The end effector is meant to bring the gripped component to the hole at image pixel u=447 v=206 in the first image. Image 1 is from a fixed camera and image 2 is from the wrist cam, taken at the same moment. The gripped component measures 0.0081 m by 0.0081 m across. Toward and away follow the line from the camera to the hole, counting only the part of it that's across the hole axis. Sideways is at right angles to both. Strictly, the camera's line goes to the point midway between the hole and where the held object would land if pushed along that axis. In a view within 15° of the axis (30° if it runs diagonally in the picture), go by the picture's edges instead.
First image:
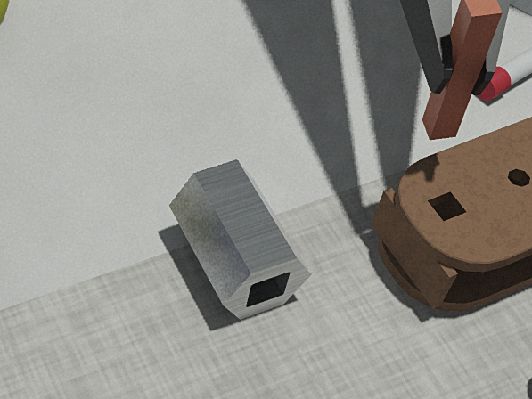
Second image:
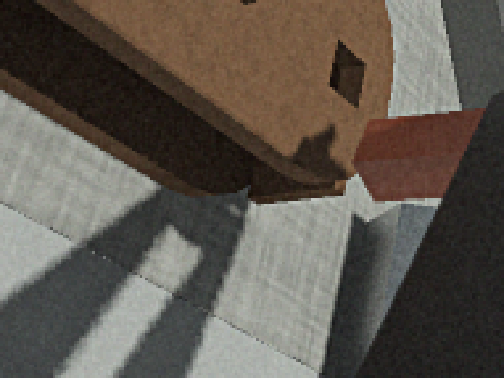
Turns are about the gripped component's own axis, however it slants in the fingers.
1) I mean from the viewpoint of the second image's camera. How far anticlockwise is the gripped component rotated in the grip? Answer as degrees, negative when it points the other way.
+10
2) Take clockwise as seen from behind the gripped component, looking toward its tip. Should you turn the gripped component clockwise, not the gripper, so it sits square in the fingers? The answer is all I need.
Yes
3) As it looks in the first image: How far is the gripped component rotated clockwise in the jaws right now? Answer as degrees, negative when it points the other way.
-10
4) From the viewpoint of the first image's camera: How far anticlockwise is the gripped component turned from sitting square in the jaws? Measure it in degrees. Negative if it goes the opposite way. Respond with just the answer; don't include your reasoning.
+10
